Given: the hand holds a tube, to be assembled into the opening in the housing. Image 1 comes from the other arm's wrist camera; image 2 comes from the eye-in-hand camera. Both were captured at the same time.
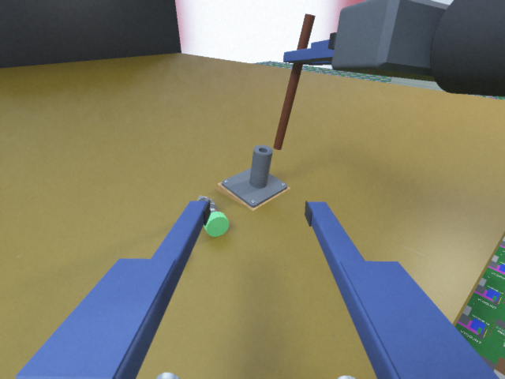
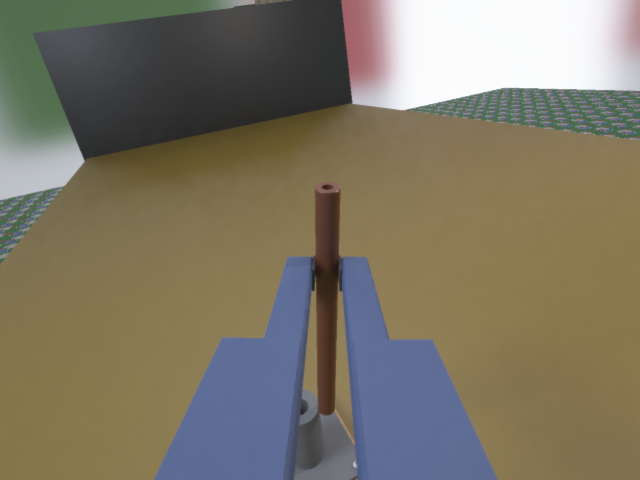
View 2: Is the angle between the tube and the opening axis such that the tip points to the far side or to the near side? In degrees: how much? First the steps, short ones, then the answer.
Tip at [326, 407]
50 mm back along its center line: [326, 347]
If it were straight, that would be at [319, 349]
The difference has a component of 0.6 px to the far side
At about 1.54 px/mm, that's 0.6 / 1.54 = 0.4 mm
Its back end leans asin(0.4 / 50) = 0° that way
=> 0°
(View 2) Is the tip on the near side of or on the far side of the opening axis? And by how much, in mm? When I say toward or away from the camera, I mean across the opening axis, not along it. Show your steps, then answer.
View 2: tip at [326, 407], opening at [299, 406]
View 1: tip at [277, 147], opening at [263, 149]
Let g be the gap along the axis, d the offset away from view 2's camera, and s the offset to the right in view 2
s ≈ 15.6 mm
In view 2 it looks -4.0 mm out along the axis: 0.56 g + 0.83 d - 0.04 s = -4.0
In view 1 it looks 4.6 mm out along the axis: 0.87 g + 0.41 d + 0.27 s = 4.6
Solving: g = 3.5 mm, d = -6.4 mm
=> near side, 6.4 mm
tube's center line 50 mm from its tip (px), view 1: [287, 107]
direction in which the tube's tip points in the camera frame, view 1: [-0.17, 0.80, 0.57]
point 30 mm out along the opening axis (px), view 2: [293, 373]
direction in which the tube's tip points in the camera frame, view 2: [0.00, 0.84, 0.54]
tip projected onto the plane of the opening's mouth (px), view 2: [326, 411]
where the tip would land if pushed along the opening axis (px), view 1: [276, 150]
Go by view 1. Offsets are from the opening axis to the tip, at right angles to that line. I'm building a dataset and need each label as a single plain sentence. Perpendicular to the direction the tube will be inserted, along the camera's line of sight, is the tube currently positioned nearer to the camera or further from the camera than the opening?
It is positioned further from the camera.
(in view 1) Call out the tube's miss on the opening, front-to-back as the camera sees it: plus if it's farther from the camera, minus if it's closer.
+3.8 mm
